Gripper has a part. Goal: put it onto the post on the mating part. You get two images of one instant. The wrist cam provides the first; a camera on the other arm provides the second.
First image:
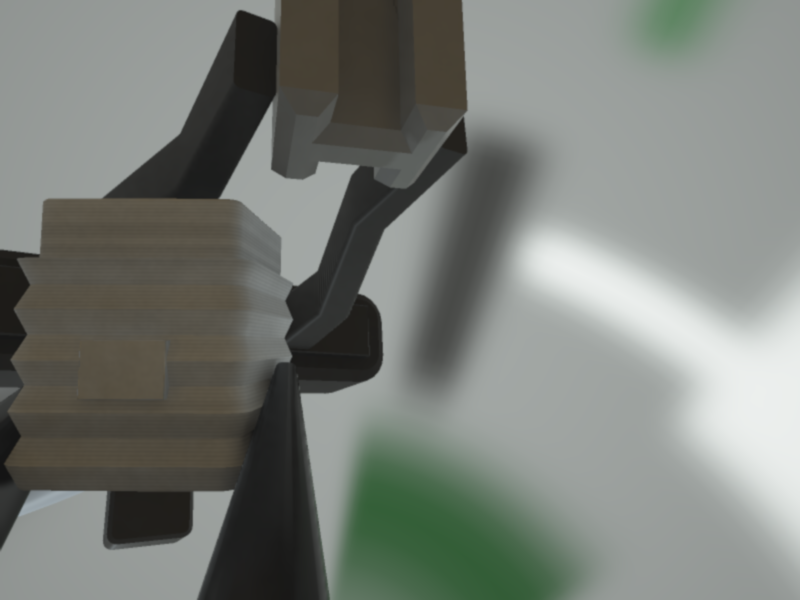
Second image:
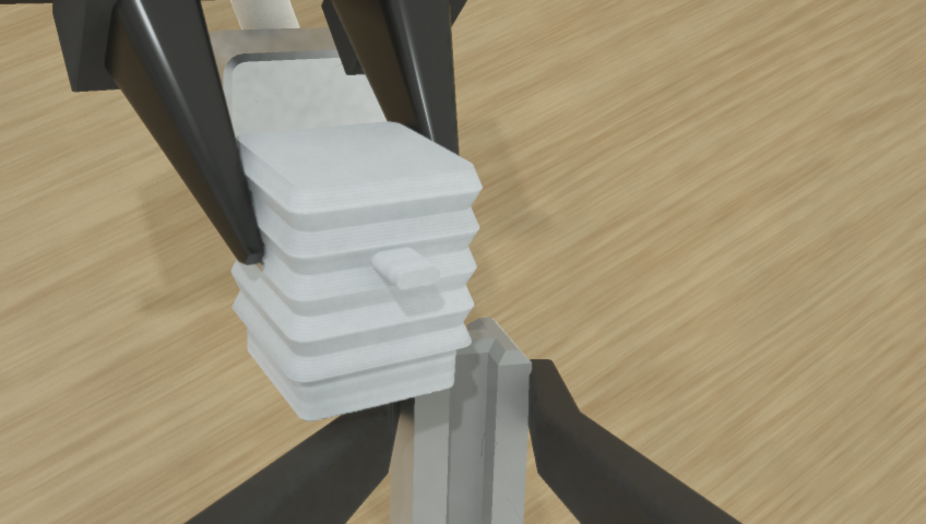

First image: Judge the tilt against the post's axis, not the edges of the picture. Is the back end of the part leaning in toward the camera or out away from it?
away
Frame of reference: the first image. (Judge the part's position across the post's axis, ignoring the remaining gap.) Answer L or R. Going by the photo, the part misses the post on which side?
L
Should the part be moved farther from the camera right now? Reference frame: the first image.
No
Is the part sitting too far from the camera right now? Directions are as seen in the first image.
Yes
